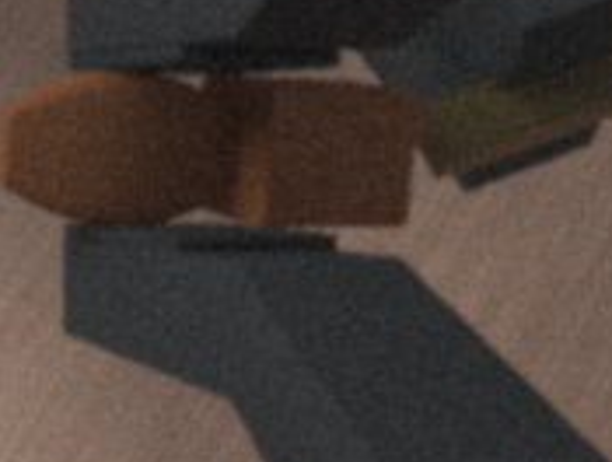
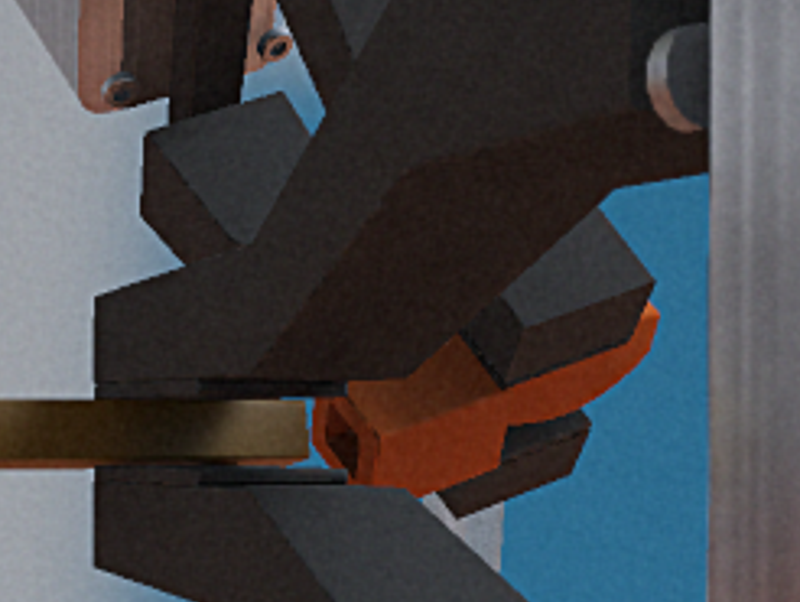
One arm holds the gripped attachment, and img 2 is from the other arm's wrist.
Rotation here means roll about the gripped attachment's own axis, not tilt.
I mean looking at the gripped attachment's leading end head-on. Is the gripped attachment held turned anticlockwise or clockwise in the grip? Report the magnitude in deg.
7 degrees anticlockwise

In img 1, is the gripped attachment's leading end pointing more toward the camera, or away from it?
away
